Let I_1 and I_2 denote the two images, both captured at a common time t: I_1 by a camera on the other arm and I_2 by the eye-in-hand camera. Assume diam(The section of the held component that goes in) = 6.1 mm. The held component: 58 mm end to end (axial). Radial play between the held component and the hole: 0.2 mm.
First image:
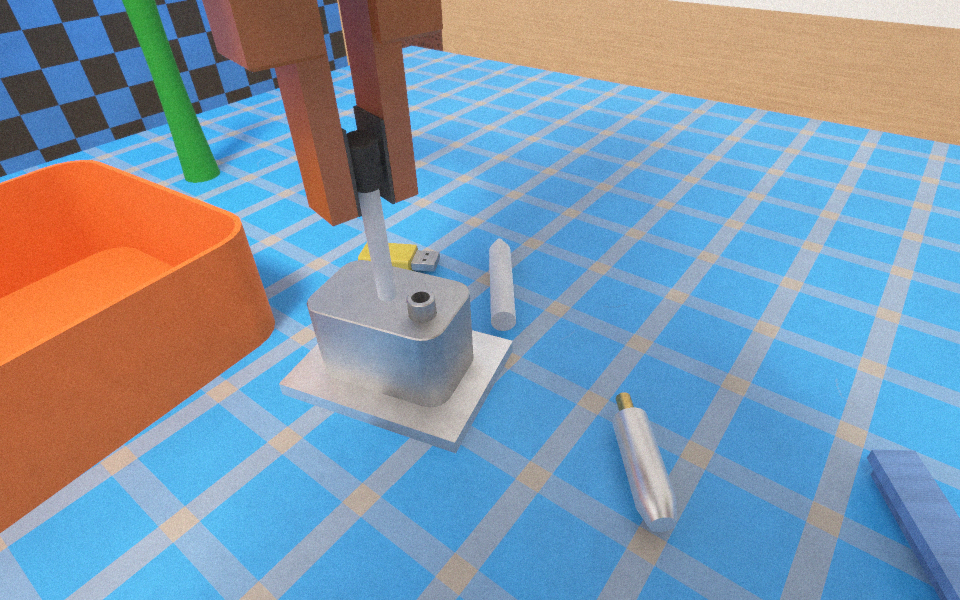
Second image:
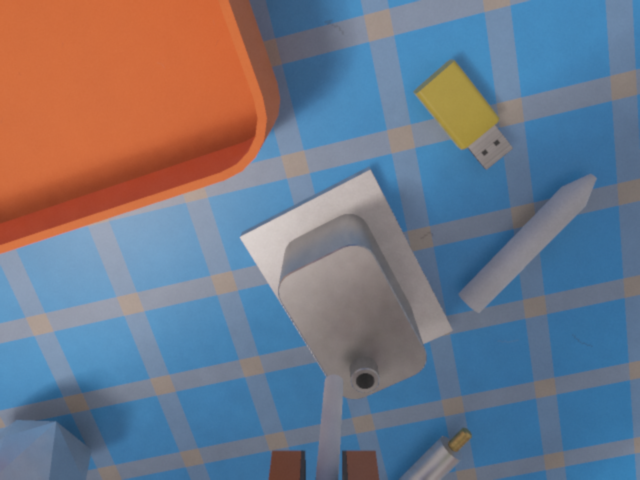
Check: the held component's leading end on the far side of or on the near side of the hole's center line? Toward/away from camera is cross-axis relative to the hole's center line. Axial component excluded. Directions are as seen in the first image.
Near side
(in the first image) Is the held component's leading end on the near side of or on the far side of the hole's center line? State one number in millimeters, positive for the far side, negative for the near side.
-2.2
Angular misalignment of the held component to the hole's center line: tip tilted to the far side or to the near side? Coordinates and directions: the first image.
Far side
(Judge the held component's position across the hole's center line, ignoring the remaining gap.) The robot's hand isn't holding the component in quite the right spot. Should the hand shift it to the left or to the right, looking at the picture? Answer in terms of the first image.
It should shift it to the right.
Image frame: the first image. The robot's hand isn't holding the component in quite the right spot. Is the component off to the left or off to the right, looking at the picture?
It's off to the left.
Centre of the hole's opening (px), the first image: (420, 297)
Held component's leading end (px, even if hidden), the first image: (387, 296)
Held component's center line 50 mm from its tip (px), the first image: (363, 164)
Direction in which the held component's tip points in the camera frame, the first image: [0.00, 0.70, 0.72]
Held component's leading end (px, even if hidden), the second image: (334, 380)
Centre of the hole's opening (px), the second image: (365, 381)
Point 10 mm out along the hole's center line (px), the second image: (367, 399)
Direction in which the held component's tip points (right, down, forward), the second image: [0.07, -0.45, 0.89]
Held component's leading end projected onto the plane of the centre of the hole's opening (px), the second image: (333, 373)
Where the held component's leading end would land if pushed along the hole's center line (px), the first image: (389, 305)
